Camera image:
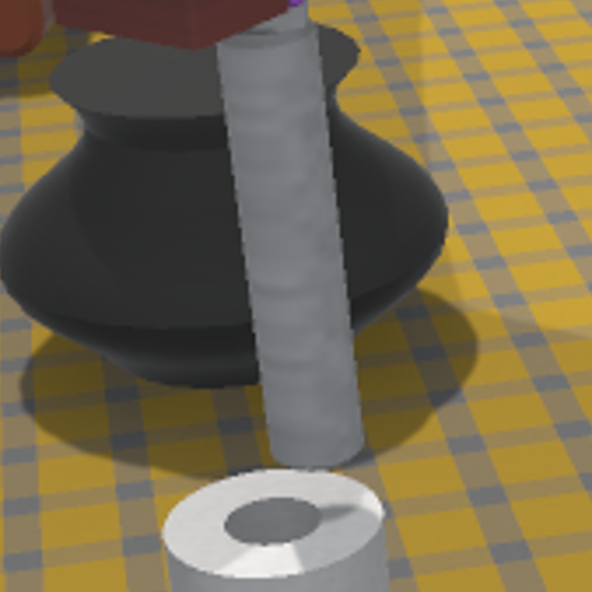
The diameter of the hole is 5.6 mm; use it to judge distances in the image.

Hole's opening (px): (273, 521)
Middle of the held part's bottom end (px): (318, 453)
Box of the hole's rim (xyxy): [224, 497, 321, 545]
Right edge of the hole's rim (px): (321, 515)
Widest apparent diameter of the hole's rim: 98 px
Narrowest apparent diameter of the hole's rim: 47 px
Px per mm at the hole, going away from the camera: 8.4
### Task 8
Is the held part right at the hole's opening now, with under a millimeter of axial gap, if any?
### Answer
No
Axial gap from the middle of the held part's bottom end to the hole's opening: 3.4 mm
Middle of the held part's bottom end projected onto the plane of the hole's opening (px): (323, 505)
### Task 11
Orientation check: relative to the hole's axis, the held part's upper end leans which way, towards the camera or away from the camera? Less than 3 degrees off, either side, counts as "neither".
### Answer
neither
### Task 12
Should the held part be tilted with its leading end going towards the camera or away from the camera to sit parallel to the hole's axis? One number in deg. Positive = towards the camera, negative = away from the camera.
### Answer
1.4
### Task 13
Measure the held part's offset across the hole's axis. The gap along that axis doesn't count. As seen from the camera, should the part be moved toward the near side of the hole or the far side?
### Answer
near
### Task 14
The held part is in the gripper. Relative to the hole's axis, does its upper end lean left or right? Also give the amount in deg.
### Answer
Left, 1.4 degrees
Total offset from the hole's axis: 3.2 mm
